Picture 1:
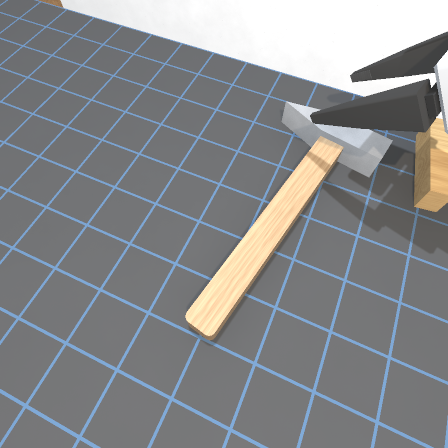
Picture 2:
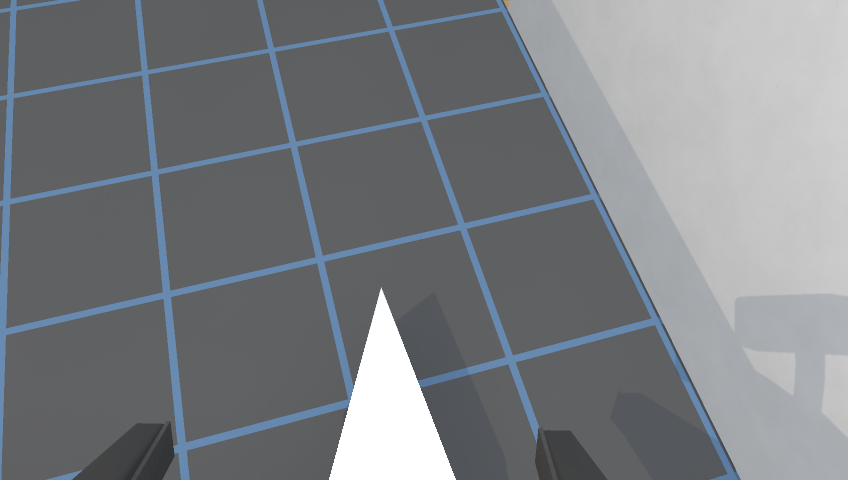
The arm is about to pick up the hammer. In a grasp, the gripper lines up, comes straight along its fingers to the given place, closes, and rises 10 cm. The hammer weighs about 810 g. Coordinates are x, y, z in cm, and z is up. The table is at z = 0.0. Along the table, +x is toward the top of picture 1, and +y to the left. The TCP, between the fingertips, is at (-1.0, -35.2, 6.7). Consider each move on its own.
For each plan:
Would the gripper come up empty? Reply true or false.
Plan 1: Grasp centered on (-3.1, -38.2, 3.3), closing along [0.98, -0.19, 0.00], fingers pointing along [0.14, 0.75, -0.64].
true
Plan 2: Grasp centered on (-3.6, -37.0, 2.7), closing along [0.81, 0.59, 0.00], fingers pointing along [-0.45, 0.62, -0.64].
true
